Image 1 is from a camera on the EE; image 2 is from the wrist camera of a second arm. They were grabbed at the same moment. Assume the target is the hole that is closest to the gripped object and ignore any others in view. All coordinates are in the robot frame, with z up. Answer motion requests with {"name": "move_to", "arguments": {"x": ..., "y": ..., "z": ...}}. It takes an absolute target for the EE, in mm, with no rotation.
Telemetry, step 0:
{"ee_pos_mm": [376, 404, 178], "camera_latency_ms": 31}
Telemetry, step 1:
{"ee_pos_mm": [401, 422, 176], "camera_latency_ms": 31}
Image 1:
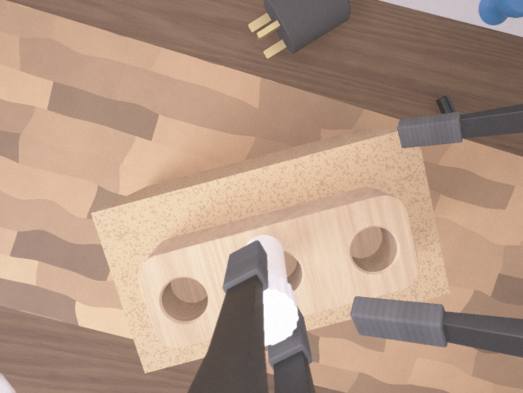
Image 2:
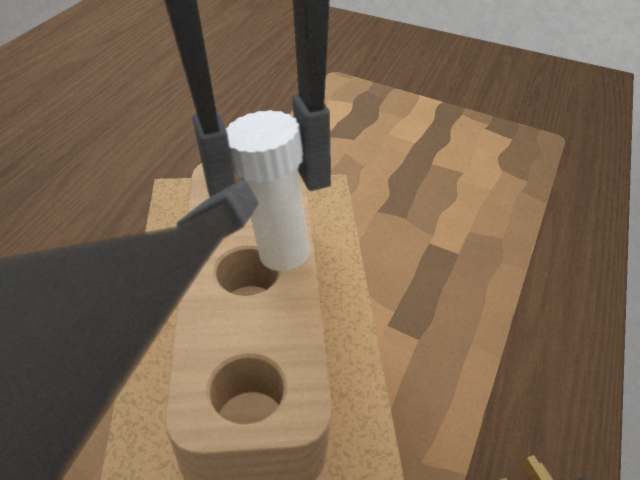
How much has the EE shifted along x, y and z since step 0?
[25, 18, -2]
